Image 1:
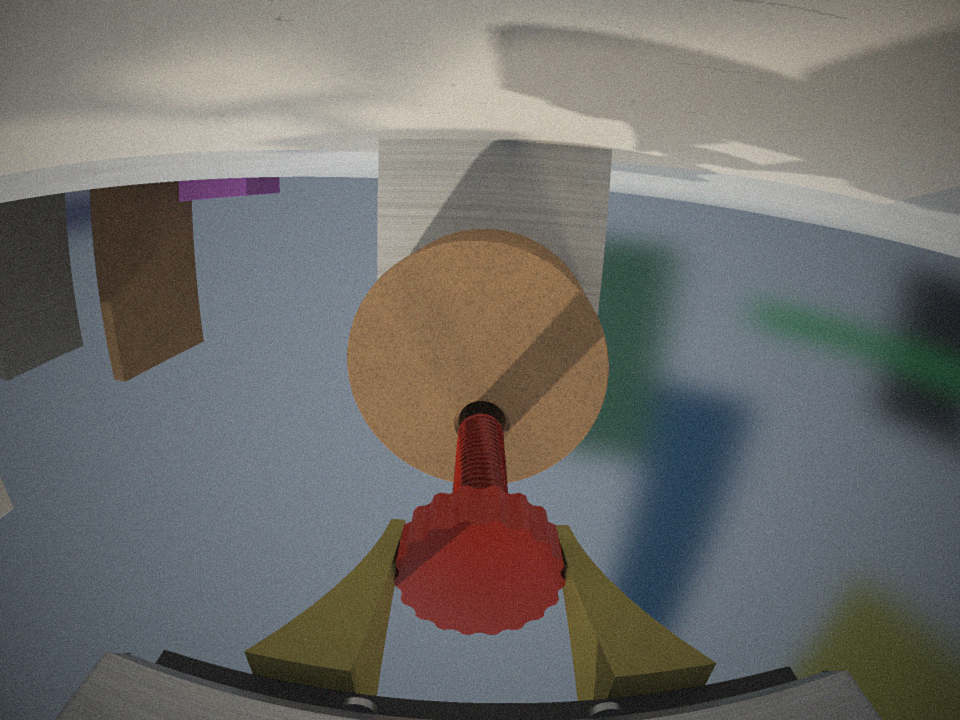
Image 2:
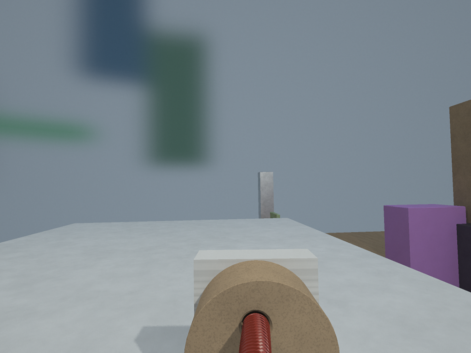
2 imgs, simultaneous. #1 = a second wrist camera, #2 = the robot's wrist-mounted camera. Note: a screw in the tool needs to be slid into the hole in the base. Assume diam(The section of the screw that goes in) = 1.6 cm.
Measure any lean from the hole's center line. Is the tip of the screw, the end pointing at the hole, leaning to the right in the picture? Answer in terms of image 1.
No
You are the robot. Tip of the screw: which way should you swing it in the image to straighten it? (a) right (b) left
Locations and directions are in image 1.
a
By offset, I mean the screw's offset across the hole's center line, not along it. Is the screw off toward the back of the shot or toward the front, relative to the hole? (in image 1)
Toward the back
